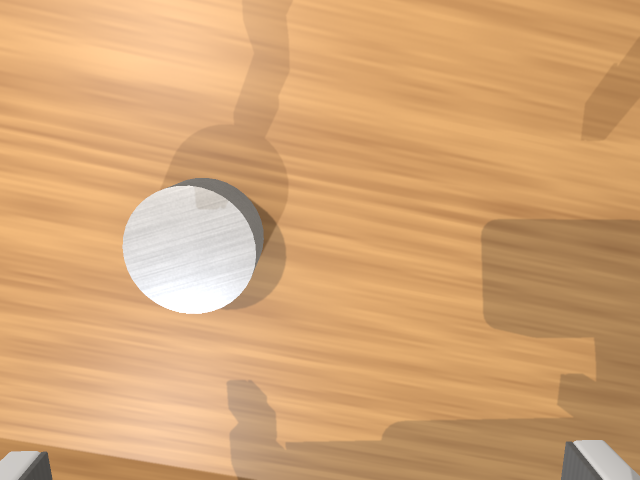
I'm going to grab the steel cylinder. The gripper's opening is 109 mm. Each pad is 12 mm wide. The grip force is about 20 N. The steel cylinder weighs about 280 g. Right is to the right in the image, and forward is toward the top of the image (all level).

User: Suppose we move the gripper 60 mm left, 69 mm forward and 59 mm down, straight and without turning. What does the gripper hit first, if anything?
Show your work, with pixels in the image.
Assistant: Path of the gripper's tip: (308, 470) to (109, 135)
Height above the table: 88 mm to 29 mm
Nothing is in the way.
Answer: Nothing

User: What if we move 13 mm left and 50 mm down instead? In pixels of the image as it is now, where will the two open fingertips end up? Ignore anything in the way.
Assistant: (97, 360) and (438, 353)

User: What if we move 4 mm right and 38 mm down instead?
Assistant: (137, 379) and (506, 372)
